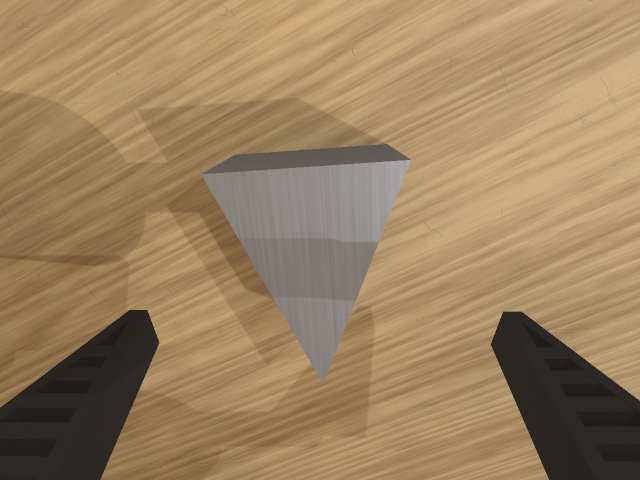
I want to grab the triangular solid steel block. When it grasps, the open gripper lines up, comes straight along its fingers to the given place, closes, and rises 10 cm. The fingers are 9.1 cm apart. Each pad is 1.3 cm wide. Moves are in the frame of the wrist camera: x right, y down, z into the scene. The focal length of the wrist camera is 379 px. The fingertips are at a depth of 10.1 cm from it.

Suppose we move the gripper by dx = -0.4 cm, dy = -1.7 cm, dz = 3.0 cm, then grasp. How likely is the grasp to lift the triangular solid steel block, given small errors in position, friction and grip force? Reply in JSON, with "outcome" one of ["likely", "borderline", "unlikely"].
{"outcome": "borderline"}

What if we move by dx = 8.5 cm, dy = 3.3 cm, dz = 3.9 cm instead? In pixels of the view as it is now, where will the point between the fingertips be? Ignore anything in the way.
(554, 392)

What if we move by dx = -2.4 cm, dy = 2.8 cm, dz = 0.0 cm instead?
(232, 434)

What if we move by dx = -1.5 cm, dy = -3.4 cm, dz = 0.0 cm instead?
(269, 198)

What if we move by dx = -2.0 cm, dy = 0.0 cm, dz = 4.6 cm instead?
(272, 300)

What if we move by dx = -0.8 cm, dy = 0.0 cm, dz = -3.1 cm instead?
(284, 366)

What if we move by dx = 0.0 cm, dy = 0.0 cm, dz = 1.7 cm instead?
(323, 315)

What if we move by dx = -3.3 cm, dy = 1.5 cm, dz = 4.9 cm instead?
(240, 336)
